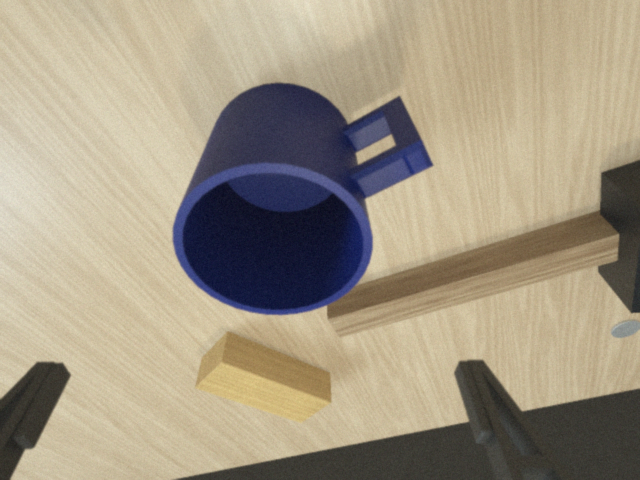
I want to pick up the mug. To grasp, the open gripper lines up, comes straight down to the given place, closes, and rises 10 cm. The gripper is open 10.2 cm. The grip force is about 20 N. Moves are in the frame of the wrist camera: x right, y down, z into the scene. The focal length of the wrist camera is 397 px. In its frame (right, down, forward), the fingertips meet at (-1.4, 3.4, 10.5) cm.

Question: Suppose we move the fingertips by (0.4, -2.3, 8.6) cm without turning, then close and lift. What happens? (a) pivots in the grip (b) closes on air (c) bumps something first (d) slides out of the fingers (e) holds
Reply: d

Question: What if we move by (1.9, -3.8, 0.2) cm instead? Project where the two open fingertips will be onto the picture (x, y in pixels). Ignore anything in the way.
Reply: (145, 220) and (523, 223)

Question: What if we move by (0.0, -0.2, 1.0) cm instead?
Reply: (90, 350) and (444, 349)

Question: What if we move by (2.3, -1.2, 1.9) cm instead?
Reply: (183, 310) and (508, 310)

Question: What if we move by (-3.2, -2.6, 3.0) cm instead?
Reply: (28, 262) and (333, 264)

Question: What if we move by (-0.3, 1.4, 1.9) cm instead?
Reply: (96, 394) and (425, 392)
